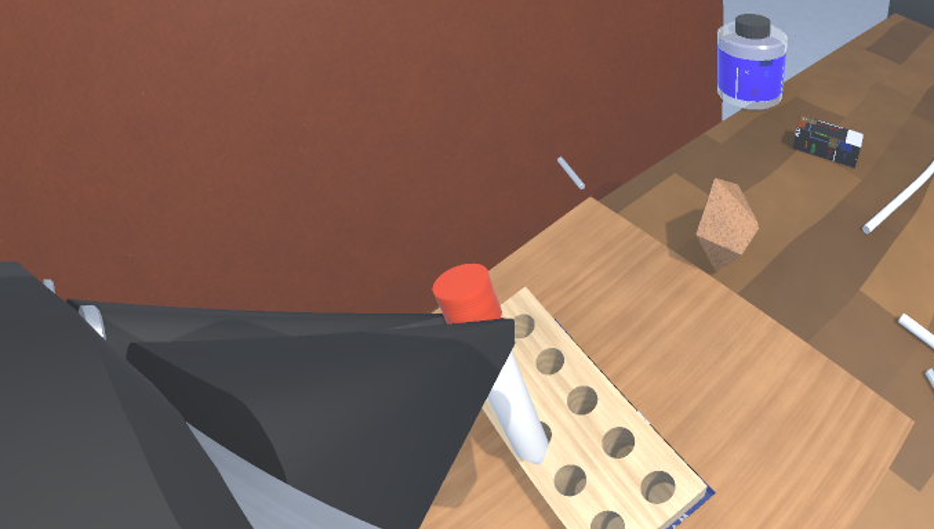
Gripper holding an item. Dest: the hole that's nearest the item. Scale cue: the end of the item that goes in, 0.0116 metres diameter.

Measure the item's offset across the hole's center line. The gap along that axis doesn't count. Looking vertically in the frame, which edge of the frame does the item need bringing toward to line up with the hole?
The bottom edge

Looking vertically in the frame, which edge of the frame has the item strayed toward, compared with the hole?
The top edge

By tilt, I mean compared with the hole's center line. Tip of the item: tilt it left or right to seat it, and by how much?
Right by 3°

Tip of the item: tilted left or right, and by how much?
Left by 3°

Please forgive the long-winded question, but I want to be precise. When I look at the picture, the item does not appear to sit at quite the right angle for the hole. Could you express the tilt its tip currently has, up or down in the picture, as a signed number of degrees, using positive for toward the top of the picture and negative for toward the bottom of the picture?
-19°

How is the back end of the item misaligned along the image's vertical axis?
Tilted up

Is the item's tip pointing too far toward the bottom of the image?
Yes

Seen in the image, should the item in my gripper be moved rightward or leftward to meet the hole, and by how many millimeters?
Rightward, 4.9 mm
